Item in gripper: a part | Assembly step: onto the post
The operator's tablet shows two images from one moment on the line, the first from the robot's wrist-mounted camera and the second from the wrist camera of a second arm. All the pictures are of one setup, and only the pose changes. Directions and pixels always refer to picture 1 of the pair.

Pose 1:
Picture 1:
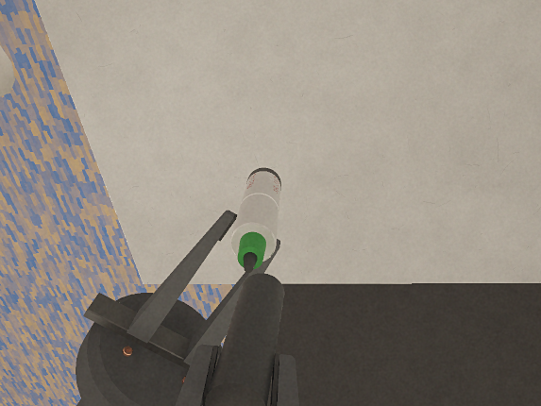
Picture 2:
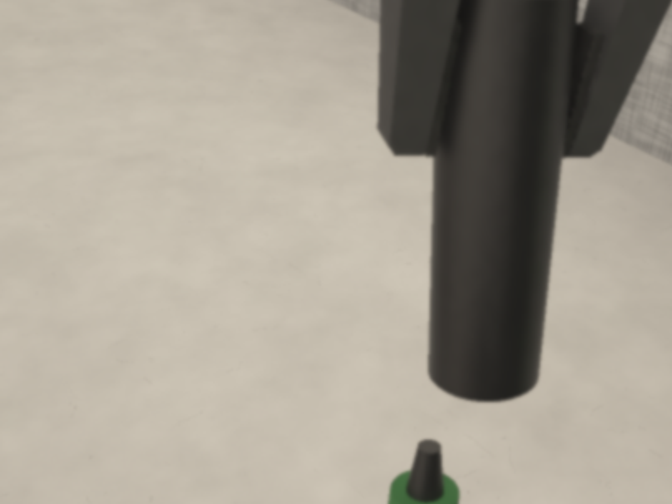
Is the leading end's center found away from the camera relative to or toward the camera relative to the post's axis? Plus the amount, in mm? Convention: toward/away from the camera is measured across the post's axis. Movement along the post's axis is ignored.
away, 0.8 mm

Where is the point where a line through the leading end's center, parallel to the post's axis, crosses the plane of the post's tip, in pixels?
(265, 273)

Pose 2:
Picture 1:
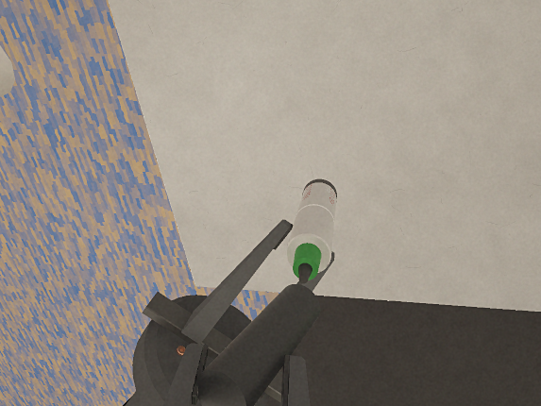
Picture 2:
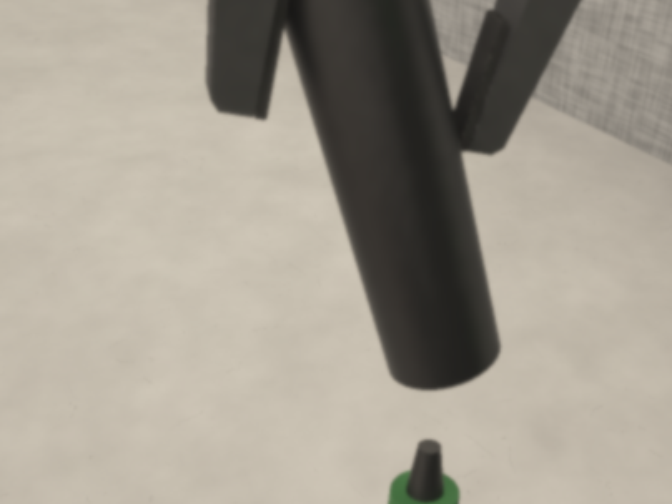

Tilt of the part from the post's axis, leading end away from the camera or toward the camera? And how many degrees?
away, 1.1°

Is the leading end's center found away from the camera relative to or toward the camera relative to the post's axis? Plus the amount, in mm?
away, 0.5 mm

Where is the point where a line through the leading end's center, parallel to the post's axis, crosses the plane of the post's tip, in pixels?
(304, 281)
